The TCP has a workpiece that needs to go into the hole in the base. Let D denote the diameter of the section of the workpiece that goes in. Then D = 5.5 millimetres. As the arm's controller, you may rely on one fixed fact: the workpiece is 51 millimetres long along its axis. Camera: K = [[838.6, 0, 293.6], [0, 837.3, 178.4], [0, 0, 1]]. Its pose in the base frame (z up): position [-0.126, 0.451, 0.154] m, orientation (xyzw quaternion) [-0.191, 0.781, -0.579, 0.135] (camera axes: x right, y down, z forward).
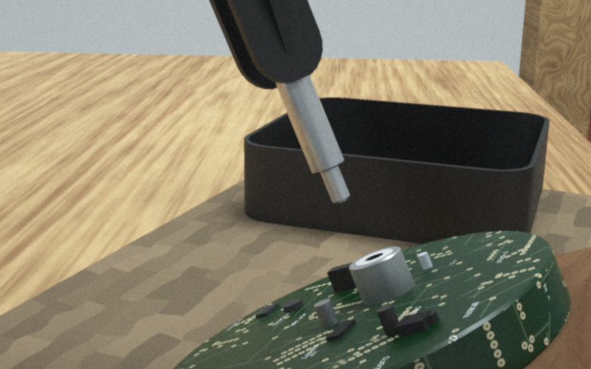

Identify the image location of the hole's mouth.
[374, 257]
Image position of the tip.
[342, 200]
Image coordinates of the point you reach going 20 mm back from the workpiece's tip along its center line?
[316, 137]
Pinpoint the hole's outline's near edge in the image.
[375, 258]
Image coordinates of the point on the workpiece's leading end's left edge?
[336, 203]
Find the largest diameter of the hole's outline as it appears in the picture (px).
20
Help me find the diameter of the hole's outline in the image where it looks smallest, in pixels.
4
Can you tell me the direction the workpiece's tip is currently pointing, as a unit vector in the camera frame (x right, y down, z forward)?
[0.38, 0.92, 0.12]
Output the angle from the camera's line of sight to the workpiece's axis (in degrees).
80
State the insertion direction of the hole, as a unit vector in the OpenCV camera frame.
[0.37, 0.92, 0.08]
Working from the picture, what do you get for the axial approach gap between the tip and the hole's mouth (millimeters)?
20.7
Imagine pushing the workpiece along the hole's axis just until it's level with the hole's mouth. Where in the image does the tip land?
[368, 265]
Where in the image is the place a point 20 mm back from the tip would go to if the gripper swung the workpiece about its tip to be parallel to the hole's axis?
[316, 137]
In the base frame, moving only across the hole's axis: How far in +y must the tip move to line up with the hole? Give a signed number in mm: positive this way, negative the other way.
-9.0
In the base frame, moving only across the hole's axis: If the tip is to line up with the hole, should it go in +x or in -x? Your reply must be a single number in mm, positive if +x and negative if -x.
+1.7
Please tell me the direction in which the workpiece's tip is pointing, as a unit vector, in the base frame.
[-0.41, -0.04, -0.91]
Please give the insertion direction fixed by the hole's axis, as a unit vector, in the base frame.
[-0.43, 0.00, -0.90]
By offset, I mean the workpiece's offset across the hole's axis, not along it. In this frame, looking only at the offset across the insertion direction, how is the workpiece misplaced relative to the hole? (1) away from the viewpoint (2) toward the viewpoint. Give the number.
2
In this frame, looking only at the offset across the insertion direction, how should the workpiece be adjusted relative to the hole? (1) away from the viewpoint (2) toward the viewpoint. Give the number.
1
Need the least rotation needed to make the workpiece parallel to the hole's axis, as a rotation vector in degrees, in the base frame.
[2, 1, -1]
